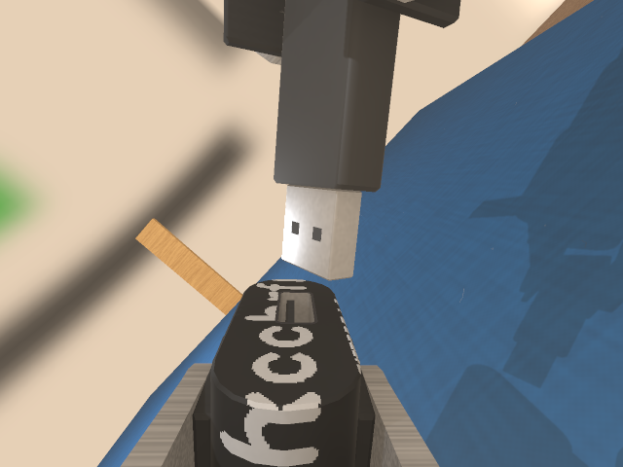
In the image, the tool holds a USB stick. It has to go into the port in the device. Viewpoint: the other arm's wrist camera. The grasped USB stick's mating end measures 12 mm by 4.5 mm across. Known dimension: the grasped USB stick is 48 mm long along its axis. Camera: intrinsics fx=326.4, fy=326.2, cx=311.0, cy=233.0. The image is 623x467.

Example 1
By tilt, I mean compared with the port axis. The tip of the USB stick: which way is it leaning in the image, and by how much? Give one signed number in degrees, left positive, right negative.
2°
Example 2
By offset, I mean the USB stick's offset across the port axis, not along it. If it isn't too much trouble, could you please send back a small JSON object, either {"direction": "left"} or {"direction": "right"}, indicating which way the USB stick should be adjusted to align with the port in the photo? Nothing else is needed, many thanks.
{"direction": "left"}
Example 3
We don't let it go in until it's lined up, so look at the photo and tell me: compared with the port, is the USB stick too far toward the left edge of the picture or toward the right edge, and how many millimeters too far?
Toward the right edge, 2.6 mm
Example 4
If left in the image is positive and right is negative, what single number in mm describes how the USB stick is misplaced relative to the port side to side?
-2.6 mm
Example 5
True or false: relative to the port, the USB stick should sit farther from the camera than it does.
True
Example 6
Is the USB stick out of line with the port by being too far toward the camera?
Yes
